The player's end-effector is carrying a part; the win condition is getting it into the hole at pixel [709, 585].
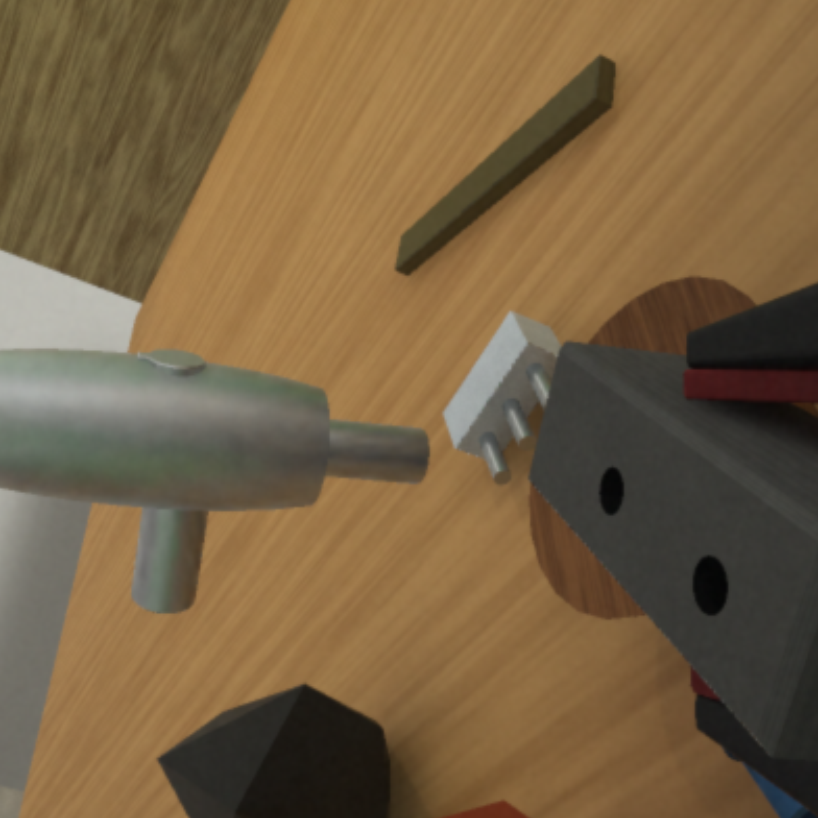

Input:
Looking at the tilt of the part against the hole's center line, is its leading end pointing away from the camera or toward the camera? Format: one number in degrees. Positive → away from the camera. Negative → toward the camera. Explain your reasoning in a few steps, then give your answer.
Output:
If it were straight, the part would be seen about 72° from end-on
It's seen about 70° from end-on
Its tail end leans 72 - 70 = 2° toward the camera, so its leading end points away from the camera
Answer: 2
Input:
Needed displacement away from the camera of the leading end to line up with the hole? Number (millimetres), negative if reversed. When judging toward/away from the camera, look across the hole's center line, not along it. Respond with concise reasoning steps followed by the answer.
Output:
Leading end at [420, 456], hole at [709, 585]
Gap along the axis ≈ 21.8 mm
Pushed straight in, it lands at [738, 487]
Its miss has a component of 26.2 px toward the camera
Scale that way ≈ 9.29 px/mm
Offset = 26.2 / 9.29 = 2.8 mm
Answer: 2.8
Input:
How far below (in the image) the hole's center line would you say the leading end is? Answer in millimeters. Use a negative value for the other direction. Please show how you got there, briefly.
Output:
Leading end at [420, 456], hole at [709, 585]
Gap along the axis ≈ 21.8 mm
Pushed straight in, it lands at [738, 487]
Its miss has a component of 100.2 px up in the image
Scale that way ≈ 15.21 px/mm
Offset = 100.2 / 15.21 = 6.6 mm
Answer: -6.6
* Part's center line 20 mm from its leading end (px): [95, 426]
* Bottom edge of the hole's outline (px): [709, 615]
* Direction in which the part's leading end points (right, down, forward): [0.98, 0.11, 0.18]
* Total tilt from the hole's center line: 2°
